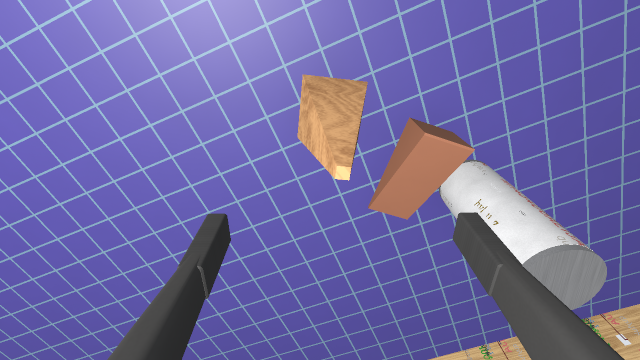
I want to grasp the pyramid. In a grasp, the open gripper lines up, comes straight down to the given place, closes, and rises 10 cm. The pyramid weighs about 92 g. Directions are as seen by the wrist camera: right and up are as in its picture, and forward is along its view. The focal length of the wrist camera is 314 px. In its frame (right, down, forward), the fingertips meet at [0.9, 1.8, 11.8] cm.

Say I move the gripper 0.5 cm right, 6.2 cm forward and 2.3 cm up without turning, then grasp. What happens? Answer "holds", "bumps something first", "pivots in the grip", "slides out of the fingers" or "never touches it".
holds

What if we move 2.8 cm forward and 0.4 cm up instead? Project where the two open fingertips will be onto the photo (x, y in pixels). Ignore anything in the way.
[247, 209] and [429, 208]

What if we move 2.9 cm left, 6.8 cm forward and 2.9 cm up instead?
[214, 161] and [357, 161]

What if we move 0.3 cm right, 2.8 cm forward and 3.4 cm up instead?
[253, 144] and [434, 143]

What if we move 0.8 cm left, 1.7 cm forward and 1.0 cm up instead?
[221, 198] and [418, 197]
